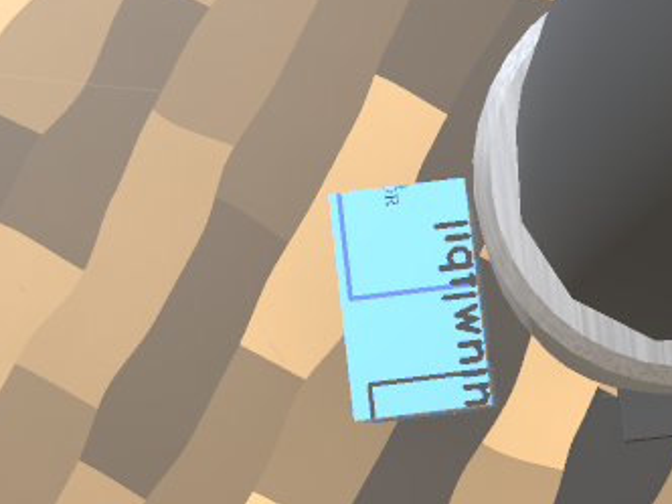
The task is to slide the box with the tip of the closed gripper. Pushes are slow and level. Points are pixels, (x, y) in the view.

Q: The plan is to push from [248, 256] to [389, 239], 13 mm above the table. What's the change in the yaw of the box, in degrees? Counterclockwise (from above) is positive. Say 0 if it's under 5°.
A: -23
